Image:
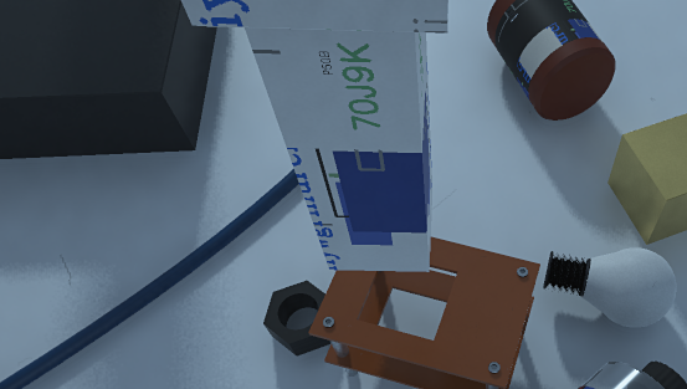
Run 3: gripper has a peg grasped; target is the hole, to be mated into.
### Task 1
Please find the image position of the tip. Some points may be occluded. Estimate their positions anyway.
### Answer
(383, 229)

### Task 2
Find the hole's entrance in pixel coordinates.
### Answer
(408, 295)

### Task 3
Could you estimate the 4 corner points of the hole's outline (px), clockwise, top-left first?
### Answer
(384, 252), (457, 271), (433, 340), (356, 319)

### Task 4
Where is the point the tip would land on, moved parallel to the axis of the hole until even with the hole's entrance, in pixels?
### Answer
(400, 307)

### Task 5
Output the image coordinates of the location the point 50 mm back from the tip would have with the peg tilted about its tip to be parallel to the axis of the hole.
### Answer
(354, 102)

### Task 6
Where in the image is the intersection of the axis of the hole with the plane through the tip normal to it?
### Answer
(392, 215)

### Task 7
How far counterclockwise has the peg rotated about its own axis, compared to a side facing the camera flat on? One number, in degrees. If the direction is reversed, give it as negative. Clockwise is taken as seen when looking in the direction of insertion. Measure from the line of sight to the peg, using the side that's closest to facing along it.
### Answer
-12.2

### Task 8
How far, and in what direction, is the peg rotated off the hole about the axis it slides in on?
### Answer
16.1 degrees counterclockwise

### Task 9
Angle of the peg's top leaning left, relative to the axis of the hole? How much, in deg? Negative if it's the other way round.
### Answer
-1.6

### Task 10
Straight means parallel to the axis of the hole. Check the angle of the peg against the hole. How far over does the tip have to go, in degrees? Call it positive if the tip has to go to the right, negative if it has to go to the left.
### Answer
+1.6°

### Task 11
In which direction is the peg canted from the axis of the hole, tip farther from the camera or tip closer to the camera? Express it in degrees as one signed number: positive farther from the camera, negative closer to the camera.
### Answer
+1.2

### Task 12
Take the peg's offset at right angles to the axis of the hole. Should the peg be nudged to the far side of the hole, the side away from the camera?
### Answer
Yes

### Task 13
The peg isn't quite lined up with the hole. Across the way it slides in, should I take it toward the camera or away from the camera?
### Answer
away

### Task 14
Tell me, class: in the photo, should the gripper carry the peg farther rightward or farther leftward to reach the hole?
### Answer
It should carry it farther rightward.

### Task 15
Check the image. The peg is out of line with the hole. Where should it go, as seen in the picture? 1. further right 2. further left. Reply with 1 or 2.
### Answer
1
